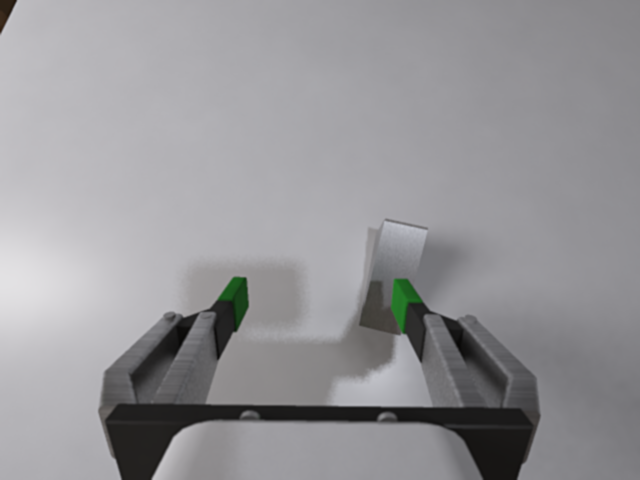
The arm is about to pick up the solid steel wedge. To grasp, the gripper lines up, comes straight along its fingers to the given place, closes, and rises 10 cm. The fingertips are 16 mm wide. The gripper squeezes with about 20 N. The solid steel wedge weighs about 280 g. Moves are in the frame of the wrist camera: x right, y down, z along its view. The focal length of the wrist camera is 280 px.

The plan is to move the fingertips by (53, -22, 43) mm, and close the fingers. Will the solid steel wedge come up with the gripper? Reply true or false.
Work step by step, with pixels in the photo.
Open fingertips: (337, 251) and (450, 252)
Their height above the table: 12 mm
Way in: clear.
The fingers overlap it by 16 mm from their tips.
Width at the pads: 33 mm
Once gripped, the pads press on it head-on.
Weight: about 280 g
Center of mass: (392, 266)
The pads can hold that.
Answer: true
